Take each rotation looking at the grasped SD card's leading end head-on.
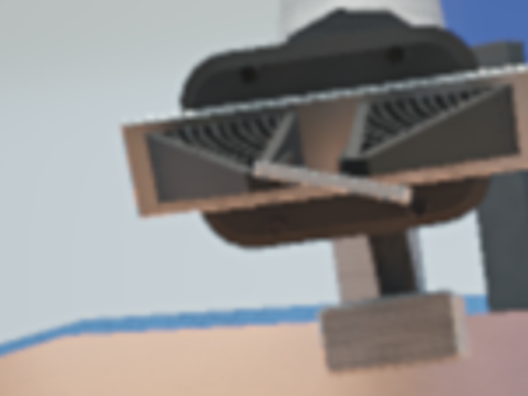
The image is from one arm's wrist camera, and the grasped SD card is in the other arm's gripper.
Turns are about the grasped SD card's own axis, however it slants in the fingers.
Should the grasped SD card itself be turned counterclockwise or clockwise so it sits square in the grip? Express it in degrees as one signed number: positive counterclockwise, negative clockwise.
17.5
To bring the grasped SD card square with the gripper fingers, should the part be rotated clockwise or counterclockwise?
counterclockwise
